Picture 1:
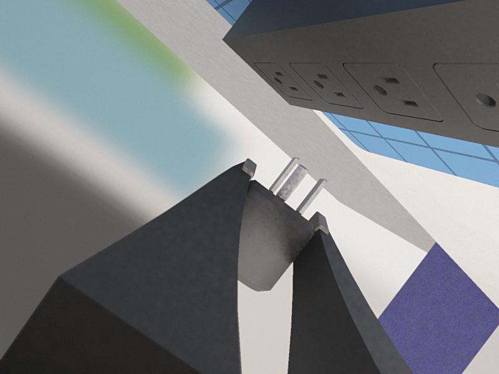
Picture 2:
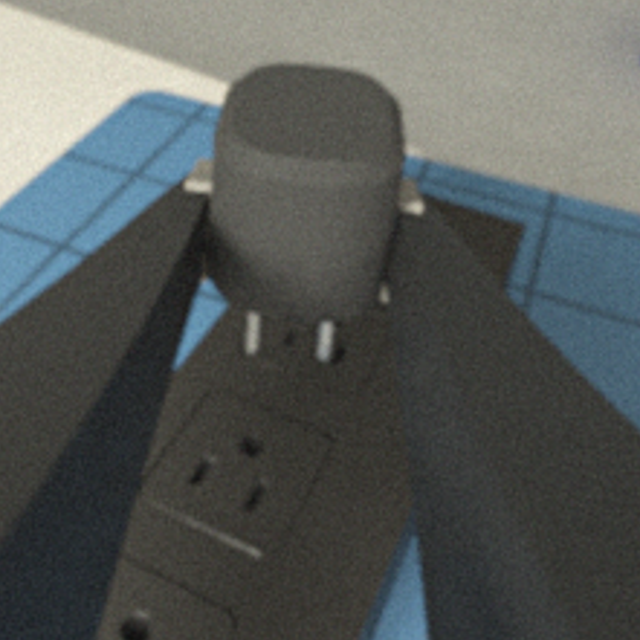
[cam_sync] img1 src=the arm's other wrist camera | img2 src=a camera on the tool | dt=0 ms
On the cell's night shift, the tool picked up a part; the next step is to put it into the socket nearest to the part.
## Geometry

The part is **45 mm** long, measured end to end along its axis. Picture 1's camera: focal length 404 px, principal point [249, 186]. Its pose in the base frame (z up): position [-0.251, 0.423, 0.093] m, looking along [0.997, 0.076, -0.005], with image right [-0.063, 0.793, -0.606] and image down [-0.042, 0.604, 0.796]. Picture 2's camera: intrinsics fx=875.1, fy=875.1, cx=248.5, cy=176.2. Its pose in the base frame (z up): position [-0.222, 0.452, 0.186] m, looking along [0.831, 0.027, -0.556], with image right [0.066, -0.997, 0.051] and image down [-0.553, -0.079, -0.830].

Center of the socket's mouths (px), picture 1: [390, 91]
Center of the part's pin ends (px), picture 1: [307, 168]
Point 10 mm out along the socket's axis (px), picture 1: [374, 112]
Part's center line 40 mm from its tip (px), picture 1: [241, 253]
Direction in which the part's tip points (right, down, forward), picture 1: [0.61, -0.79, -0.03]
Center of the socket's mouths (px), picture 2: [239, 465]
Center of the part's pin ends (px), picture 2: [289, 325]
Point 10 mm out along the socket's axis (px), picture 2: [241, 433]
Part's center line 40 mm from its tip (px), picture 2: [309, 136]
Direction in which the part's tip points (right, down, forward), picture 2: [-0.06, 0.85, 0.53]
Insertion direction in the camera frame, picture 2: [-0.05, 0.83, 0.56]
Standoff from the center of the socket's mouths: 41.9 mm
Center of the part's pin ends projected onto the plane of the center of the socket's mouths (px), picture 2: [274, 471]
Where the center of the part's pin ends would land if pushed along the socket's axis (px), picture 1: [375, 78]

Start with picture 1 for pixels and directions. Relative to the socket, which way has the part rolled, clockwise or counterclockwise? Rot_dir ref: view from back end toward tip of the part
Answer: Counterclockwise

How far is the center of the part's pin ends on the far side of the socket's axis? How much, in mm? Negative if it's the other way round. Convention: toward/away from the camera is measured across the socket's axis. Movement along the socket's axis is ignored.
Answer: -2.2

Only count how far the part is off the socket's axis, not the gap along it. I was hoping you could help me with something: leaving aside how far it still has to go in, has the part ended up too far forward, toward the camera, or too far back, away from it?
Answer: forward

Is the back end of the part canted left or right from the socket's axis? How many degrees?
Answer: Left, 1°

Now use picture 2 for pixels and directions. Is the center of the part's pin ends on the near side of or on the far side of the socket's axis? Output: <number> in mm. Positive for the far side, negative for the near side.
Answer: -0.8
